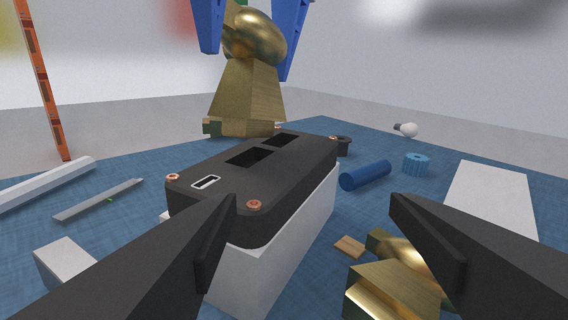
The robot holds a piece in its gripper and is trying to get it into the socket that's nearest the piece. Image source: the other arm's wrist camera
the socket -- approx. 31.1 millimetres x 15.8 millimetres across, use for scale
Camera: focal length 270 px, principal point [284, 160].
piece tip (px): [249, 136]
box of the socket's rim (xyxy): [223, 146, 275, 168]
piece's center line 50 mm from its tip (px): [254, 43]
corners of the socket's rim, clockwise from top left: [223, 162], [254, 146], [275, 151], [247, 168]
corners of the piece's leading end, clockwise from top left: [222, 135], [252, 135], [272, 137], [245, 138]
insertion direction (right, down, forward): [-0.05, 0.92, 0.39]
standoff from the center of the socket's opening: 13.6 mm
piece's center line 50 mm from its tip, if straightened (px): [249, 39]
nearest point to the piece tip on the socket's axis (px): [251, 134]
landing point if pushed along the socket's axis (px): [249, 159]
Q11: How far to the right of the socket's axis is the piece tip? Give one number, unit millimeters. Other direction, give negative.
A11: -1.0
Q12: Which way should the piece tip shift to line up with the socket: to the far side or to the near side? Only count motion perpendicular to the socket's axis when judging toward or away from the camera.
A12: far side
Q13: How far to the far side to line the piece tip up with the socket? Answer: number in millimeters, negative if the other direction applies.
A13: 4.1
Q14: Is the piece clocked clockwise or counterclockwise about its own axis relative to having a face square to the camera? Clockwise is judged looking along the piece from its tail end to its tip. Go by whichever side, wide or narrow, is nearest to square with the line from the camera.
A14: clockwise
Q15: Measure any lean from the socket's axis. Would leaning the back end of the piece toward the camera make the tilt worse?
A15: No
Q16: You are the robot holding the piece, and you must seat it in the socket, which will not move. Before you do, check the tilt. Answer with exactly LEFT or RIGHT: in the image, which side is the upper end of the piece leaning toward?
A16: RIGHT
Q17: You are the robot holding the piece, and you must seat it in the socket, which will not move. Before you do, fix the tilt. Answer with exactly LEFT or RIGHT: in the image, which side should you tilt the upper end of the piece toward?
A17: LEFT
